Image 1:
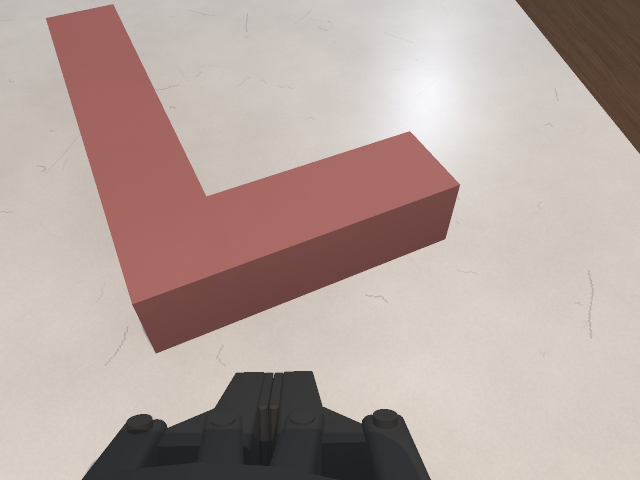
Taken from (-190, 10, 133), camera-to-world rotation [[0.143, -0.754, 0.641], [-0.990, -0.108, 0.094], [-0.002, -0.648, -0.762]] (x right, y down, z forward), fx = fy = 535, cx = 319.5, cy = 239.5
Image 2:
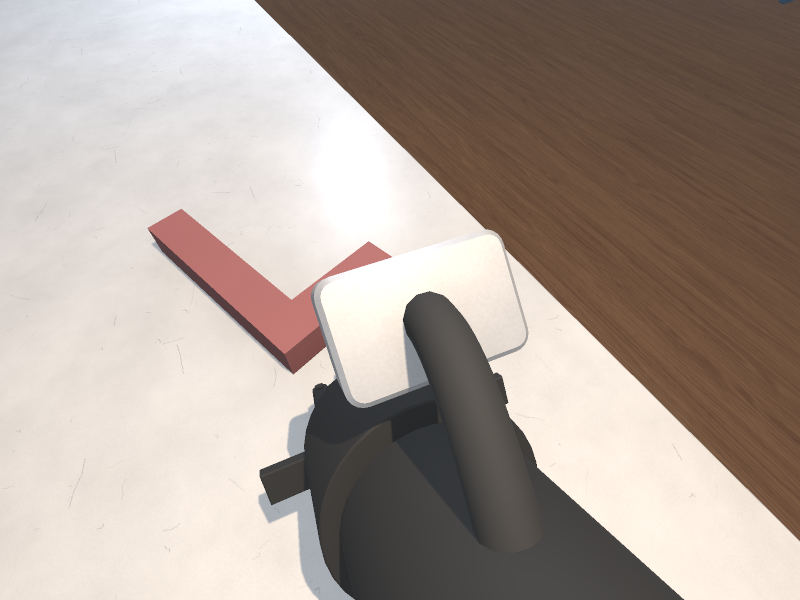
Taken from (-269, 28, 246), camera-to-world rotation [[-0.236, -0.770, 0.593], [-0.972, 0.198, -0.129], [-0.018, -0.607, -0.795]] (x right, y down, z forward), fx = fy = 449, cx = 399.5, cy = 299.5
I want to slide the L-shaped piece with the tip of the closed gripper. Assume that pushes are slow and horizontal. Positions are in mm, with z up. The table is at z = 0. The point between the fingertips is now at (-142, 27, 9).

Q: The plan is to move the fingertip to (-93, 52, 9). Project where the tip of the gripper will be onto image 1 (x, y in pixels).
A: (229, 246)

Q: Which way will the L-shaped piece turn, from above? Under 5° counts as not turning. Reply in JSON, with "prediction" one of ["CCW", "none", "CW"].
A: {"prediction": "none"}

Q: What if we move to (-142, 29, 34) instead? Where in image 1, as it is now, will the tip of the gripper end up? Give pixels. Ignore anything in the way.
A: (261, 369)

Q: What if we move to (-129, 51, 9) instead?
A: (195, 355)
